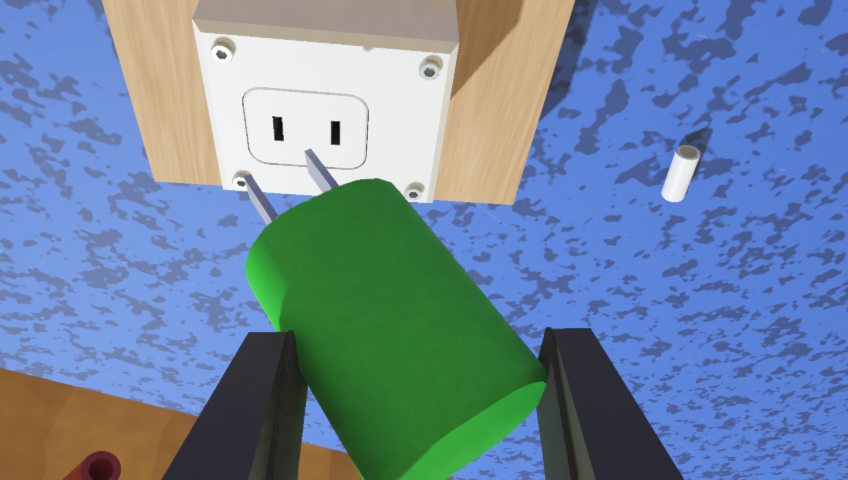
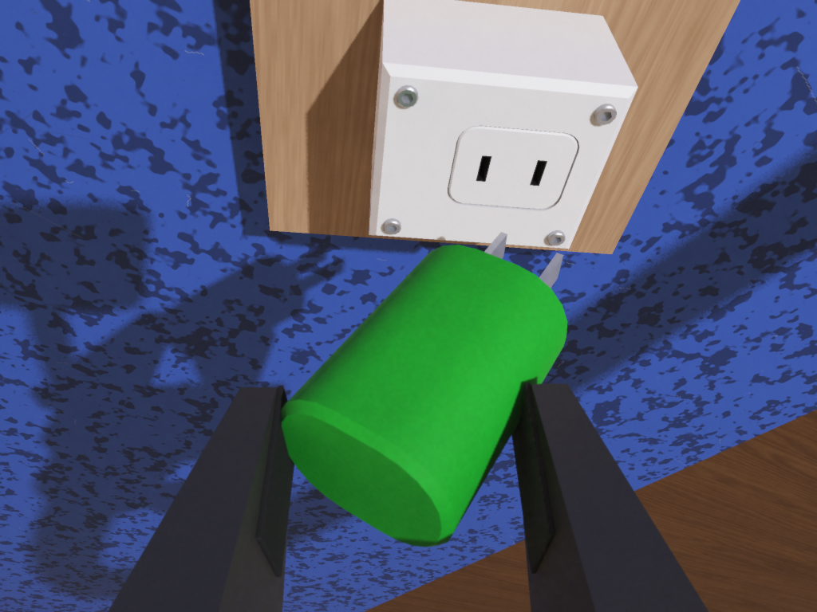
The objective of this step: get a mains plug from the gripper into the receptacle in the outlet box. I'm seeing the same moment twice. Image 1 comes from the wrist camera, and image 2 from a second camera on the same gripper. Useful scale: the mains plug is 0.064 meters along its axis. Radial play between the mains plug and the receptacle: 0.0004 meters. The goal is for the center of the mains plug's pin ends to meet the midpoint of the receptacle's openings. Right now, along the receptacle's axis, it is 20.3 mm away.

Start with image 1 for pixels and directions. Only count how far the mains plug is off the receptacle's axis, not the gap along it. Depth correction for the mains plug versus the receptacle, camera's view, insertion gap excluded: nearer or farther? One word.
farther
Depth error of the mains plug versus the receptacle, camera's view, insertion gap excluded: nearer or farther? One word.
nearer
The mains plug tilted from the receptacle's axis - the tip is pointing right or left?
left
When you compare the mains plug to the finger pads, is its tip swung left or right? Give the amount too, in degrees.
33° left
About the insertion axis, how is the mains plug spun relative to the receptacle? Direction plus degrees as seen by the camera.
CCW 6°
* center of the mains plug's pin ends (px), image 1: [279, 172]
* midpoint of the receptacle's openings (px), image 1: [306, 131]
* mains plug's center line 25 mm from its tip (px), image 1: [341, 261]
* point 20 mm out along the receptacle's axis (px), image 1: [296, 194]
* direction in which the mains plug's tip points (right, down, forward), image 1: [-0.55, -0.69, 0.47]
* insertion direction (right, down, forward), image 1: [-0.01, -0.76, 0.65]
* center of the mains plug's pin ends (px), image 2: [530, 253]
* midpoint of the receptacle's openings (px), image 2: [511, 171]
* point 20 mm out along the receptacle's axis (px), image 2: [523, 230]
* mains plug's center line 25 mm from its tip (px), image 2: [476, 324]
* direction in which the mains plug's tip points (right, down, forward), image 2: [0.53, -0.59, 0.62]
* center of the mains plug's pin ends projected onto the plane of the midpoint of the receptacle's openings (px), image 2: [517, 193]
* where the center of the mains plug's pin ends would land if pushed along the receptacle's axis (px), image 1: [292, 108]
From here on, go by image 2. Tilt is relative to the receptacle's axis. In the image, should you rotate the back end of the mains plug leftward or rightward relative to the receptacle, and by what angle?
Rightward, 29°
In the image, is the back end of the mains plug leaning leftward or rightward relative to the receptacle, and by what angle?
Leftward, 29°
